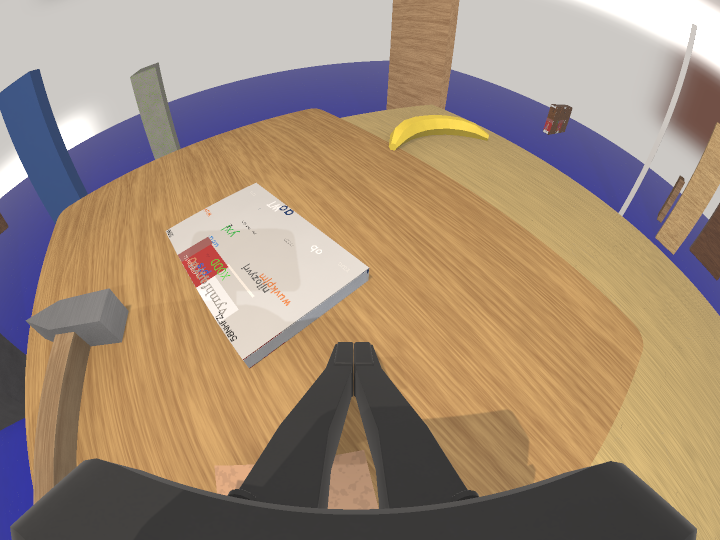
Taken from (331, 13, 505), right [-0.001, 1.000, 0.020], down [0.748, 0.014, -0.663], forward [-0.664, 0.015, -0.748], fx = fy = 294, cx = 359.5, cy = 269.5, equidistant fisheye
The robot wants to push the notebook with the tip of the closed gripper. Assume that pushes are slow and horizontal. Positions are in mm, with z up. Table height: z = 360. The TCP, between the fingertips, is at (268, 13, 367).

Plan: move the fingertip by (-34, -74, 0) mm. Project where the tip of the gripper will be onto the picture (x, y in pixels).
(232, 299)

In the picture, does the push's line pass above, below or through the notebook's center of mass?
Below it

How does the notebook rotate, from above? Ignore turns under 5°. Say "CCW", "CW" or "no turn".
CW

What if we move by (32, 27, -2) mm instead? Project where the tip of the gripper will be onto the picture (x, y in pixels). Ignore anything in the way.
(409, 417)

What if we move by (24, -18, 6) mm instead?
(313, 397)

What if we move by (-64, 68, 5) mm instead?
(460, 260)

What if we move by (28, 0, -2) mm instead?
(354, 410)
